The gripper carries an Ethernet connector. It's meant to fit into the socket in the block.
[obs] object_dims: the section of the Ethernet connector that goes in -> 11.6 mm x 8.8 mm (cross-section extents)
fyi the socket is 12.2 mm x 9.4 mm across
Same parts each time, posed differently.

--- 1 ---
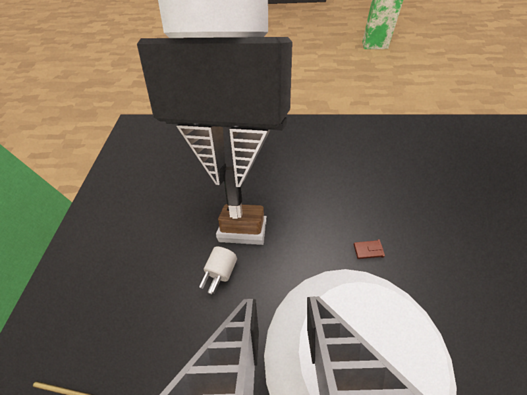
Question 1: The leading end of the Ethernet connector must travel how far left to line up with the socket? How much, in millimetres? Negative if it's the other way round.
3.3
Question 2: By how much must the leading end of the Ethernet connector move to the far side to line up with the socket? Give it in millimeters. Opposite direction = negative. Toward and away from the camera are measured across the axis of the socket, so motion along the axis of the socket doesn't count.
21.0
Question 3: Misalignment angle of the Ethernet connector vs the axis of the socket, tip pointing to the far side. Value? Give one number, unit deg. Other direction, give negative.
-5
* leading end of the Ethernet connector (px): x=236, y=215

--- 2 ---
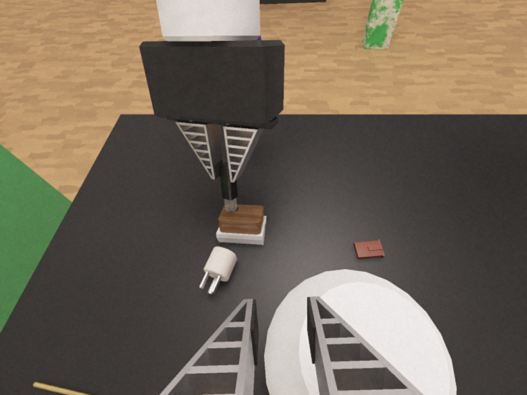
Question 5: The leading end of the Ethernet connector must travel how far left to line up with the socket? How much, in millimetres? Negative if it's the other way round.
-1.6
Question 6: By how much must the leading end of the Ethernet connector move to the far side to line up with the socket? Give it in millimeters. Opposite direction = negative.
4.3
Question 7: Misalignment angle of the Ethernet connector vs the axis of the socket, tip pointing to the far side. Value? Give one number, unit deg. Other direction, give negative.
-2
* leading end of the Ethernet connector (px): x=231, y=209

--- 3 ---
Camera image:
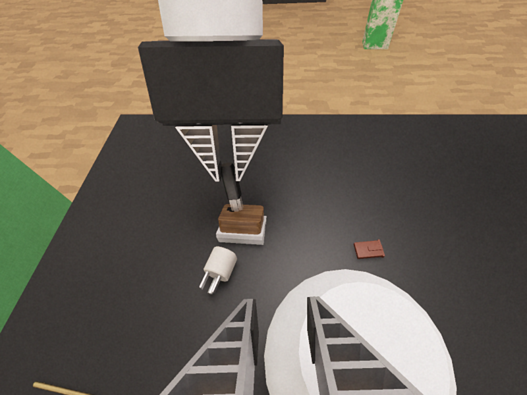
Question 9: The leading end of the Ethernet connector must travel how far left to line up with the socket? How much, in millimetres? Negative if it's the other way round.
5.5
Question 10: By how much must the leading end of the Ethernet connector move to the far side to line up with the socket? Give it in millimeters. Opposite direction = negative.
5.9
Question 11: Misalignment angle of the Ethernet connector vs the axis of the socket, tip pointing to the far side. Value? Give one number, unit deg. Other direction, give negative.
-3
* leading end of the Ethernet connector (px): x=237, y=209

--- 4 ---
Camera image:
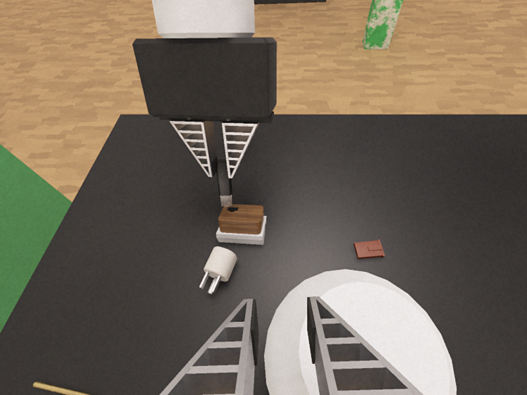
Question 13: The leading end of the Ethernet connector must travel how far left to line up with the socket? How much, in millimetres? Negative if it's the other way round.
-5.6
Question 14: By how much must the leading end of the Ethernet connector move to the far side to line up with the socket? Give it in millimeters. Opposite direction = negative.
-3.1
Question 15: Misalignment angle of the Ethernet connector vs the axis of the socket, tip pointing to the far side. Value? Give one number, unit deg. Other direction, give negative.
2
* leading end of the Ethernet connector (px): x=227, y=204
